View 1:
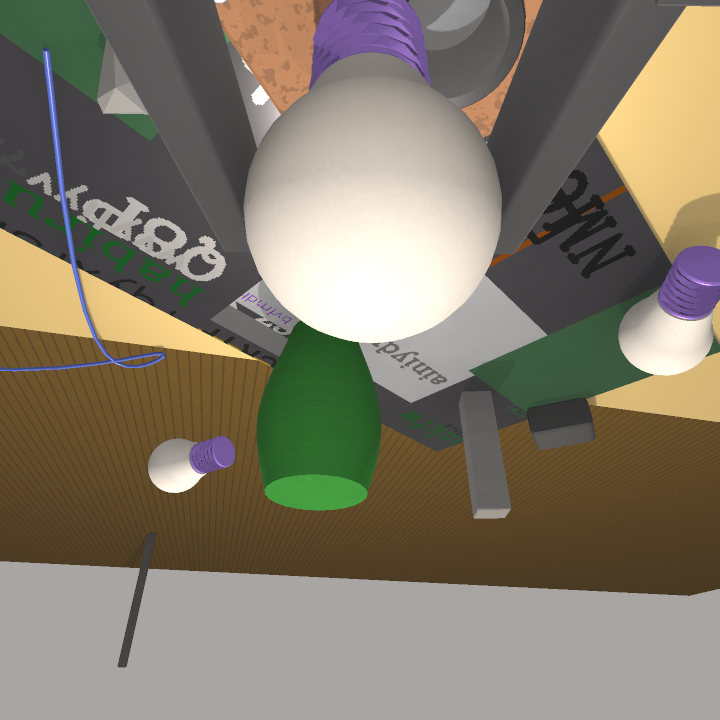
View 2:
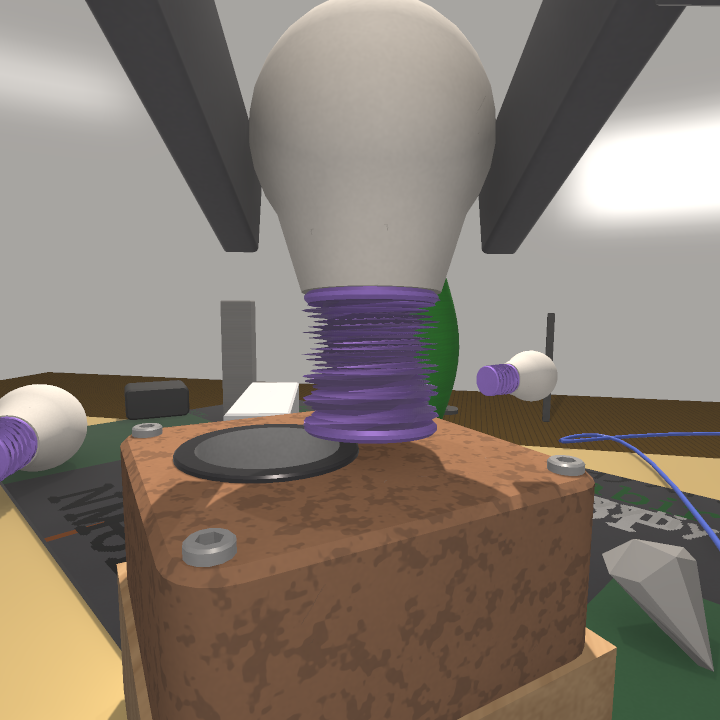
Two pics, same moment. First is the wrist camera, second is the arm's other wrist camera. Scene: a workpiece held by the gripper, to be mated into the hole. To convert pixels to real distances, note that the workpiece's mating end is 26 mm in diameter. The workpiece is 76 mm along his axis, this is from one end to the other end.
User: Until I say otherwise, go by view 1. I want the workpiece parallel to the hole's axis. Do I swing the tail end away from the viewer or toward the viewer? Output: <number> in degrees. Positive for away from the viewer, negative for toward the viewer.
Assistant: -5
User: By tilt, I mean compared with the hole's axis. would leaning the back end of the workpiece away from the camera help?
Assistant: no
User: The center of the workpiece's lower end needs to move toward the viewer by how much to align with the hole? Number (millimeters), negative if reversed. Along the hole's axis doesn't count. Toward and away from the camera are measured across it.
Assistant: -4.5
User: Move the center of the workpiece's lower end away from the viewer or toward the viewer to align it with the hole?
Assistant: away
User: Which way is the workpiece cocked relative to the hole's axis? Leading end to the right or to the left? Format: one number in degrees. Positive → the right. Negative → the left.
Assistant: 1
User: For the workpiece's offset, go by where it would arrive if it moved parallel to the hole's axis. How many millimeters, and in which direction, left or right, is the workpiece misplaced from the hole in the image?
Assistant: 18.8 mm, left
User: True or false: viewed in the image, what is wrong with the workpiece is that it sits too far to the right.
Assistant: False
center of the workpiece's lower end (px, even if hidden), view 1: [368, 45]
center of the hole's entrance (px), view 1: [450, 42]
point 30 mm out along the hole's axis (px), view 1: [466, 111]
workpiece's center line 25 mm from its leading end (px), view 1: [370, 113]
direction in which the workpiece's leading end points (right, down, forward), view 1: [0.00, -0.87, 0.49]
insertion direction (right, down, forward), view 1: [0.00, -0.82, 0.57]
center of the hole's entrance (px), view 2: [268, 445]
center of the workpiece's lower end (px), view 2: [370, 431]
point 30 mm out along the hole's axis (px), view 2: [266, 285]
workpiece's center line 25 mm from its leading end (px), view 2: [371, 298]
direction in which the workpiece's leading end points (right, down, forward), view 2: [0.00, 1.00, 0.04]
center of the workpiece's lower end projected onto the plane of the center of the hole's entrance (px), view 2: [370, 446]
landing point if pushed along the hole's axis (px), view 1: [368, 39]
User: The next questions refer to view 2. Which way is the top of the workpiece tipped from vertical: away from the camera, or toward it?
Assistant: away
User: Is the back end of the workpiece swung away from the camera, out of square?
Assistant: Yes
